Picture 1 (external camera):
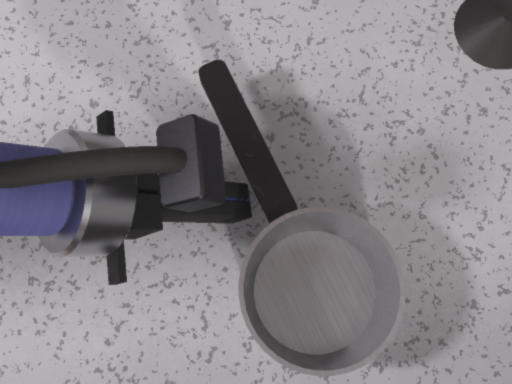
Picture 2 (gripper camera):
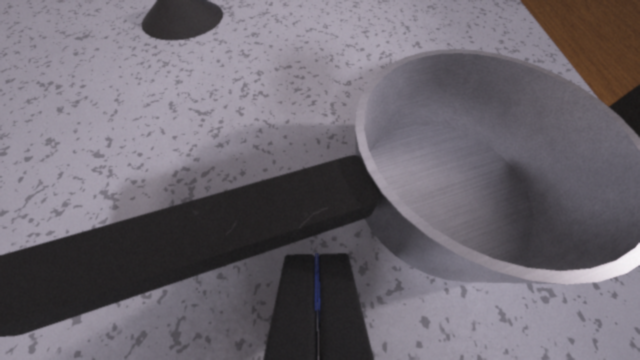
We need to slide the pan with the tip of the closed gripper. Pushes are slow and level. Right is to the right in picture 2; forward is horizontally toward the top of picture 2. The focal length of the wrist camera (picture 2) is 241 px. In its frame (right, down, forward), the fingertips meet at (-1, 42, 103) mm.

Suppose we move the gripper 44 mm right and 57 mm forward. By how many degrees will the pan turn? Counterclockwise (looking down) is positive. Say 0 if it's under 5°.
-27
